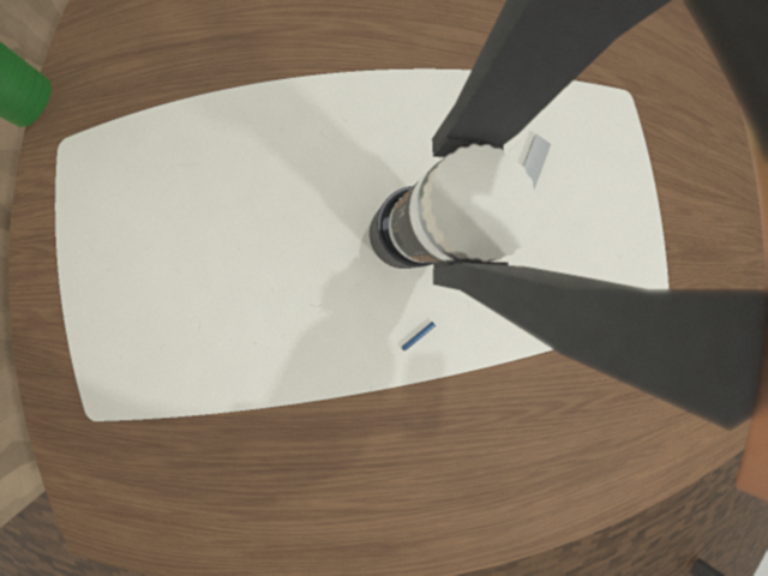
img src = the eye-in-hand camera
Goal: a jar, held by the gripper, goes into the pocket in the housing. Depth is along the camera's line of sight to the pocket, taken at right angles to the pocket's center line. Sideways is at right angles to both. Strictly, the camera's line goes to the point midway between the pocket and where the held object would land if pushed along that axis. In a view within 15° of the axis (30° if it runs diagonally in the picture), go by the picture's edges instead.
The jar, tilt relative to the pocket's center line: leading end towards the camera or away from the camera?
Away

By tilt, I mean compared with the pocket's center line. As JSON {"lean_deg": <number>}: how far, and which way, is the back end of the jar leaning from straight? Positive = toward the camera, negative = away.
{"lean_deg": 3.0}

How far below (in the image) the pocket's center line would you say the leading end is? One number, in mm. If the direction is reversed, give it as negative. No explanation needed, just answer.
2.2

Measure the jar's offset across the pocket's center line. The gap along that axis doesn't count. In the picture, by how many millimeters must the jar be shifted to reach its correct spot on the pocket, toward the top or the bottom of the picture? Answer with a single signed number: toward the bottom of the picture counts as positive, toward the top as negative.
-2.2 mm

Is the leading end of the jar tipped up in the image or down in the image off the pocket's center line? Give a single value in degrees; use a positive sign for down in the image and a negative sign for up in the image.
-1.4
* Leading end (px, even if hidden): (424, 226)
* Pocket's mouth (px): (418, 225)
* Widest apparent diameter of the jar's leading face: 65 px
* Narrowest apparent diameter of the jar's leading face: 63 px
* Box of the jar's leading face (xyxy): [391, 194, 455, 259]
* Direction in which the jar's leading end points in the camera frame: [-0.12, -0.07, 0.99]
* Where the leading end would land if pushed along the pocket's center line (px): (419, 229)
